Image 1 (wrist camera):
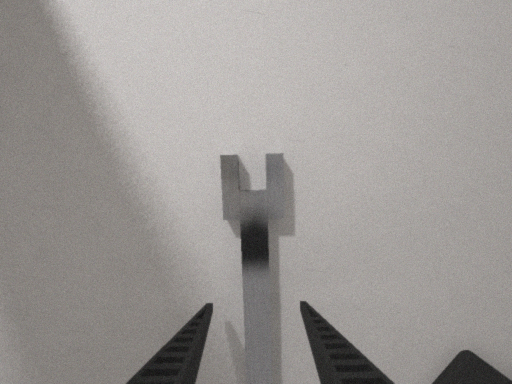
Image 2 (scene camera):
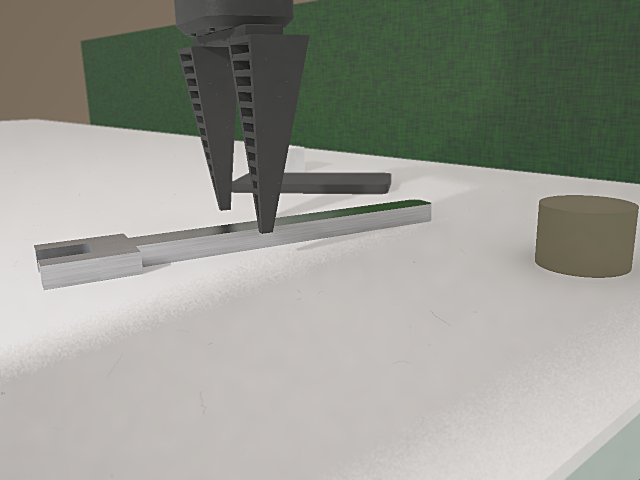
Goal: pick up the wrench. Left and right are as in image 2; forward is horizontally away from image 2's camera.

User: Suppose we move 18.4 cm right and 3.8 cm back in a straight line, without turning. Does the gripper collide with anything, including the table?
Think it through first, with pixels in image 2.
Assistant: Path of the gripper's tip: (243, 220) to (588, 228)
Height above the table: 1.6 cm to 1.6 cm
After 14.0 cm, a finger hits the cylinder at (554, 208).
Answer: Yes.
